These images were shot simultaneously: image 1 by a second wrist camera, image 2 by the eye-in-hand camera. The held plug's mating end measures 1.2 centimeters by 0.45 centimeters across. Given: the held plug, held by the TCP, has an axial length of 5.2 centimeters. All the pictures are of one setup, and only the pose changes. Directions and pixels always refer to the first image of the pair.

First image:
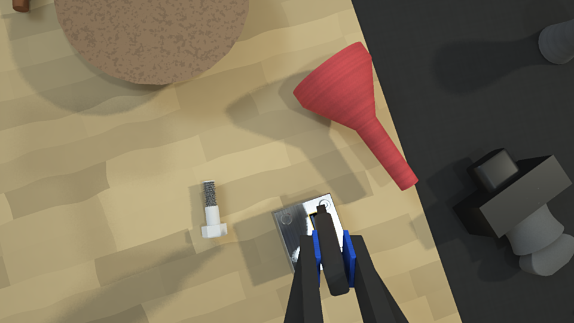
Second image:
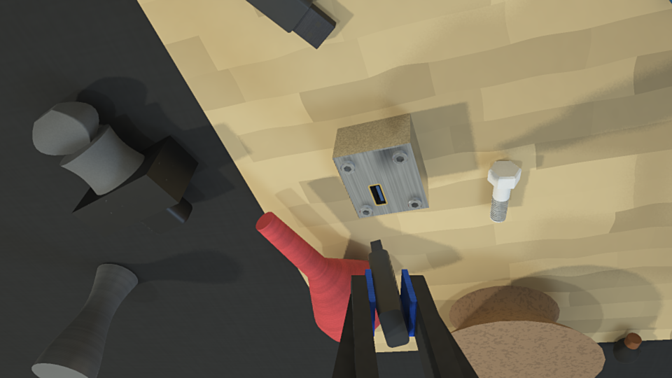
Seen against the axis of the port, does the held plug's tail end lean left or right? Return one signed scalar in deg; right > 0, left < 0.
-6
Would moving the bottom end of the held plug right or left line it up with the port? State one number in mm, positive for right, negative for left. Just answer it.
2
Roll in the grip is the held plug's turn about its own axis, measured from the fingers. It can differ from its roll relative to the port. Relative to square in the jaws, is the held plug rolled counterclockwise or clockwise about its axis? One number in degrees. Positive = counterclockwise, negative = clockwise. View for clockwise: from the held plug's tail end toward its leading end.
17
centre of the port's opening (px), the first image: (316, 223)
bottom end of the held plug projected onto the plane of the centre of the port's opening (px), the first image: (312, 213)

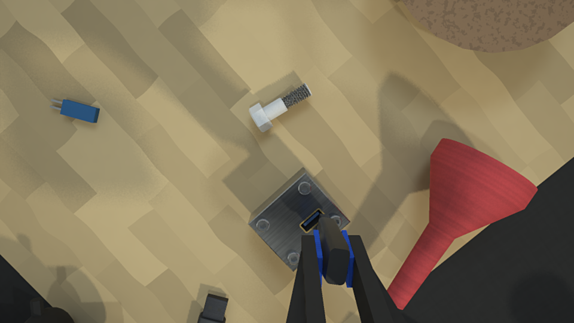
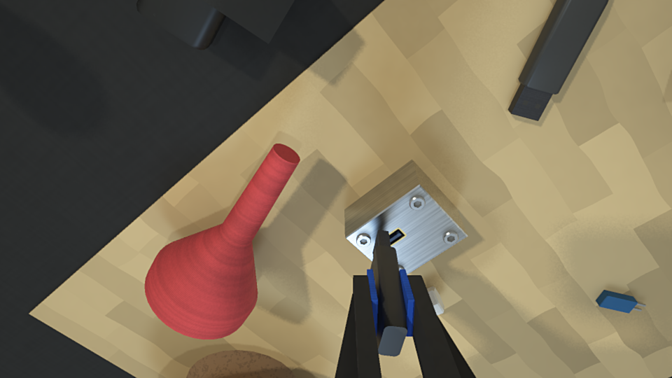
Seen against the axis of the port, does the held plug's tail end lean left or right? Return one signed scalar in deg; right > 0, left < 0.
0
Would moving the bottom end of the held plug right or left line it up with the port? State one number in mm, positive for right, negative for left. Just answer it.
-4
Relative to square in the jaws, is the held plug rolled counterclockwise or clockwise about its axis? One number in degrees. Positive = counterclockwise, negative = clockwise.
-9
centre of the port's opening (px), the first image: (312, 220)
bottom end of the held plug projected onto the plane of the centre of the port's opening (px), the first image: (321, 223)
